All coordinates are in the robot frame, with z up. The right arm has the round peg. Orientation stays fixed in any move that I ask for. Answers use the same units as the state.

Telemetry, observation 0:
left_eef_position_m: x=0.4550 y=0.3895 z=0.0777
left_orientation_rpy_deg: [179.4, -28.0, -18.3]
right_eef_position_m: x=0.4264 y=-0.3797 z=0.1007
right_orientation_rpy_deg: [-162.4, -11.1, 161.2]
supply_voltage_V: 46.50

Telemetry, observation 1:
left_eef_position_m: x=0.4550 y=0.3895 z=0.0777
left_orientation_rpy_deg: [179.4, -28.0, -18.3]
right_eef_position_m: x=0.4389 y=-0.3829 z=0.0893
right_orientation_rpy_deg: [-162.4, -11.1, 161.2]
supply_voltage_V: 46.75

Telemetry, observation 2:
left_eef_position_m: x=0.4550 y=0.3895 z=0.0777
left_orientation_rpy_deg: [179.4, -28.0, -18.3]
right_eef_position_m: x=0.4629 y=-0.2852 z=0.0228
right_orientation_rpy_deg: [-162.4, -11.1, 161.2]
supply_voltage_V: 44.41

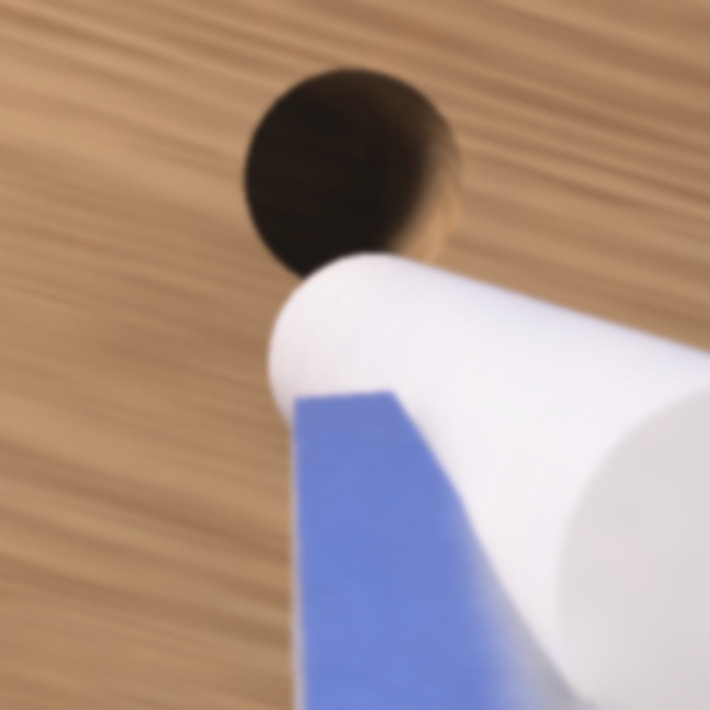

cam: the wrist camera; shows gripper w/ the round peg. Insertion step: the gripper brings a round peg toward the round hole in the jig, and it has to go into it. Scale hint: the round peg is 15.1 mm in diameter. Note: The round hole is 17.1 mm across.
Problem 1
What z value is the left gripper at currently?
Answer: 0.0777 m

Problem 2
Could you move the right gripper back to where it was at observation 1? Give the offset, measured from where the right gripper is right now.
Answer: x=-0.0240 y=-0.0977 z=0.0665

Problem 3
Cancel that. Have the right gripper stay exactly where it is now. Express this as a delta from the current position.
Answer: x=0.0000 y=0.0000 z=0.0000
